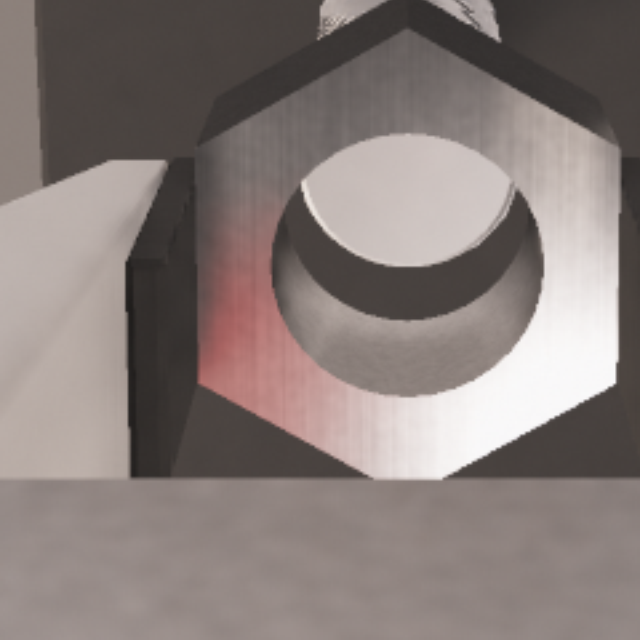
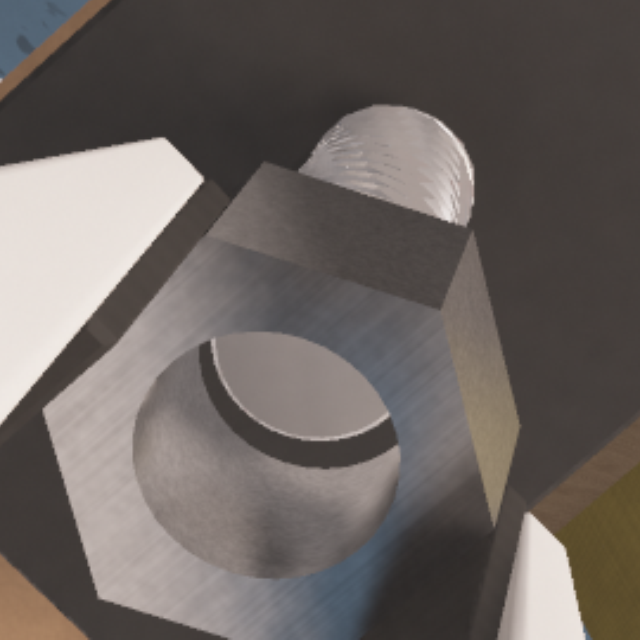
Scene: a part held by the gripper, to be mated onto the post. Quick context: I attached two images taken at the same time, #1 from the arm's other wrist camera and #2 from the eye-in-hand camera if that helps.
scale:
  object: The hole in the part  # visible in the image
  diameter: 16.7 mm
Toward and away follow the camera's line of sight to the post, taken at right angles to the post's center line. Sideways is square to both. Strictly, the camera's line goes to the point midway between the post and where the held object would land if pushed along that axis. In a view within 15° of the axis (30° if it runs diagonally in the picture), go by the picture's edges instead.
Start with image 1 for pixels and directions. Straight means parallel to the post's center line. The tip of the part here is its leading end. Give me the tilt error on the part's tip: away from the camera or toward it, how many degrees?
Away from the camera, 4°
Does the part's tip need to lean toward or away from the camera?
It needs to lean toward the camera.
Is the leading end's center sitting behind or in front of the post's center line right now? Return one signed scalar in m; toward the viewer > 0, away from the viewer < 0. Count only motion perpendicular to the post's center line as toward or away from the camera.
-0.0011
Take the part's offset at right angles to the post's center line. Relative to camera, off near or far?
Far
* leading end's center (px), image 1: [406, 203]
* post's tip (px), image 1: [408, 166]
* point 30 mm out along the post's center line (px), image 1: [408, 348]
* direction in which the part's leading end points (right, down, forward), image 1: [0.00, -0.15, 0.99]
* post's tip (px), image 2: [317, 343]
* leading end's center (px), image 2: [317, 359]
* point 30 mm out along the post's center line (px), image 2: [216, 560]
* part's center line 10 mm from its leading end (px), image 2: [281, 428]
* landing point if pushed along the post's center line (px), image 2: [329, 334]
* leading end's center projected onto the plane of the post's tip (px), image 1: [406, 181]
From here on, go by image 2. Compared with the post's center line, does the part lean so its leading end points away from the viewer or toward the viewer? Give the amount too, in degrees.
4° toward
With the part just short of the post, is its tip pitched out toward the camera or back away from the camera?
Out toward the camera
